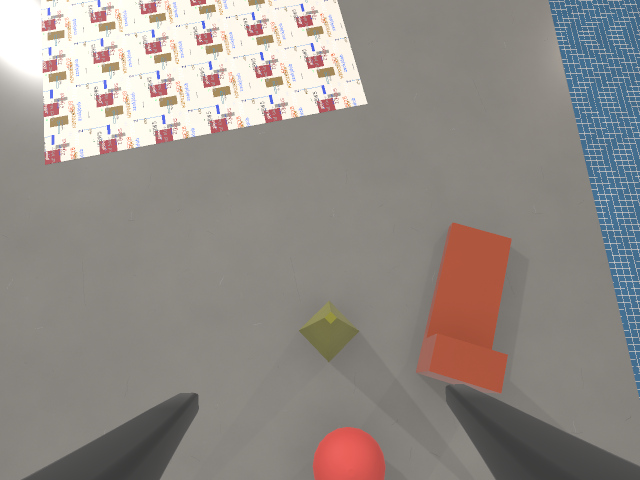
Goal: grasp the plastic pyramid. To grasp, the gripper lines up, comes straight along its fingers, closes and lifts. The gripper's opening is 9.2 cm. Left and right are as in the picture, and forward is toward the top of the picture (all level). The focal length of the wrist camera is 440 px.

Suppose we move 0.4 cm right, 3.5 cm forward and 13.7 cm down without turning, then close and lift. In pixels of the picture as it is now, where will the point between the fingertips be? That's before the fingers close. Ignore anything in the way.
(327, 337)

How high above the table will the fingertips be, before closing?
4.2 cm

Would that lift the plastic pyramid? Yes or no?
No

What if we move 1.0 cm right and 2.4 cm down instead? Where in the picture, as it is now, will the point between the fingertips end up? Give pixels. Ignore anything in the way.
(345, 397)

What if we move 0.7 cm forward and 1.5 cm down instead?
(322, 378)
